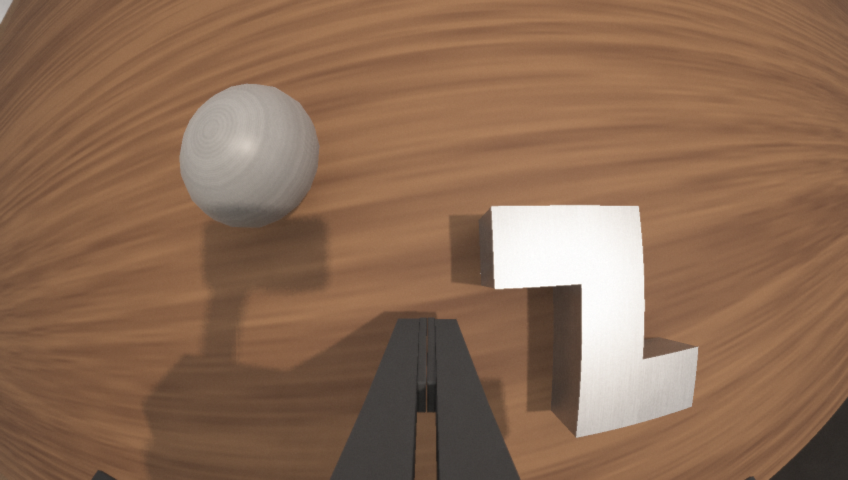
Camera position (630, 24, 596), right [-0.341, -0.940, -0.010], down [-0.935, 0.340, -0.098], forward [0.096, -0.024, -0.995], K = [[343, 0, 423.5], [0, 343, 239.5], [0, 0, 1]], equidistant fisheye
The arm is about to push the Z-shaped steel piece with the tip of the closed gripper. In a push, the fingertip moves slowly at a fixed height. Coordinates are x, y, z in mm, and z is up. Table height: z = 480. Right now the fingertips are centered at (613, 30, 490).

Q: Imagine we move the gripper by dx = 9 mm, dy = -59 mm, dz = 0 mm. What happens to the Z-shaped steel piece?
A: It slides, and turns clockwise by about 30° (seen from above).

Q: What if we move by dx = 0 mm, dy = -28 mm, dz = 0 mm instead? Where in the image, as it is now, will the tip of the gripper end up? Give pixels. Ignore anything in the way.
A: (510, 300)
